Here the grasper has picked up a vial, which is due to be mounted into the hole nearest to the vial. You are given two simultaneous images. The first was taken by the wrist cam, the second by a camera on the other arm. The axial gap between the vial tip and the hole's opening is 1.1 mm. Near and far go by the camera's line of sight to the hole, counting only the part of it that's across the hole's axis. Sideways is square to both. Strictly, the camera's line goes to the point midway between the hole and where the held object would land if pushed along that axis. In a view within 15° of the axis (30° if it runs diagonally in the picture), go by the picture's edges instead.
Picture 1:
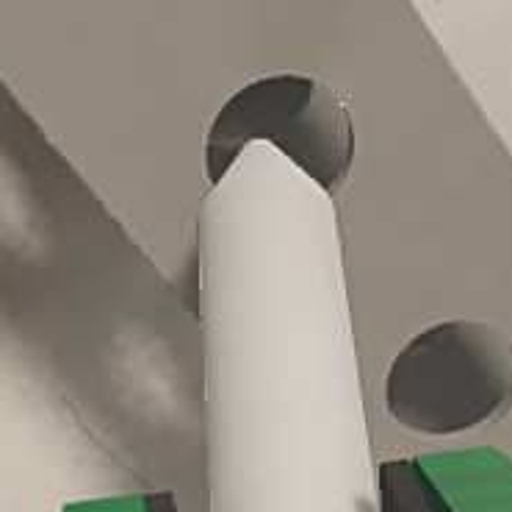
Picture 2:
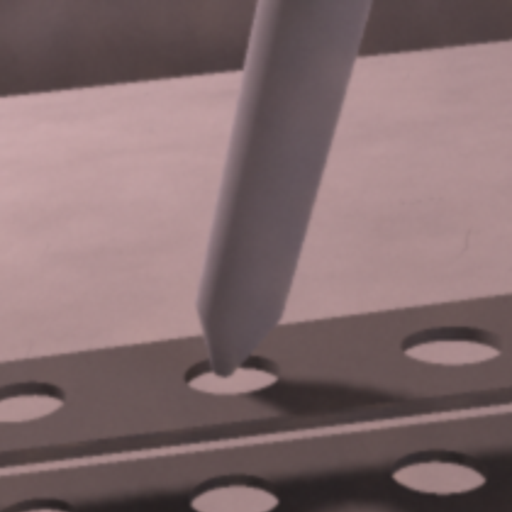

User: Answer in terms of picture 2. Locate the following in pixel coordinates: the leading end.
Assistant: [222, 371]

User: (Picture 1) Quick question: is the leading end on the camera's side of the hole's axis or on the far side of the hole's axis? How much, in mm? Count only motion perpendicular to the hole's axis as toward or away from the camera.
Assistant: 1.2 mm to the camera's side

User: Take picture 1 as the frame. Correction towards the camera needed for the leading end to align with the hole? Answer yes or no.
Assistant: No

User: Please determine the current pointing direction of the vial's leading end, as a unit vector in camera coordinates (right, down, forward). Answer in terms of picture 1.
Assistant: [0.02, -0.74, 0.67]

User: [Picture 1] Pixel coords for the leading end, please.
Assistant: [258, 152]

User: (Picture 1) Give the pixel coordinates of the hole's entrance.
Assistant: [280, 150]

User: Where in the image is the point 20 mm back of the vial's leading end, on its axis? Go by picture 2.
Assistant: [258, 225]

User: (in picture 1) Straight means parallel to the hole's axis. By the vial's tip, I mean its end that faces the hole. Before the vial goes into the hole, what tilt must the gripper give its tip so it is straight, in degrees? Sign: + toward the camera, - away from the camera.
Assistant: -13°

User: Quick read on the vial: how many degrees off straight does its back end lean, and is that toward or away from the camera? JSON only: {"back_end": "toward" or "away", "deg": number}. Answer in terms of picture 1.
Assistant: {"back_end": "away", "deg": 13}

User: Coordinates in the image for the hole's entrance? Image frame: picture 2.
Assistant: [232, 373]

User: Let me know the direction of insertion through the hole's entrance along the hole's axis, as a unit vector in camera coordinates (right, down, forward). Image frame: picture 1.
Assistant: [-0.07, -0.51, 0.85]

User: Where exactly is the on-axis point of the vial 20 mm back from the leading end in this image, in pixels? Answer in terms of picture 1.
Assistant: [274, 315]

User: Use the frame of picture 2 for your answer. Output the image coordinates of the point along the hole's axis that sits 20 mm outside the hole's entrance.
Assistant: [229, 215]

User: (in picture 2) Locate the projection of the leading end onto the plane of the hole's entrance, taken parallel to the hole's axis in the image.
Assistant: [223, 379]

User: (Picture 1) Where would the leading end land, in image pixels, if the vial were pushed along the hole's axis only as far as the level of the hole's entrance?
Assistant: [256, 147]

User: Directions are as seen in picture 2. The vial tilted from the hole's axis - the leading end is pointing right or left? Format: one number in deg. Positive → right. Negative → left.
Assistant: -12
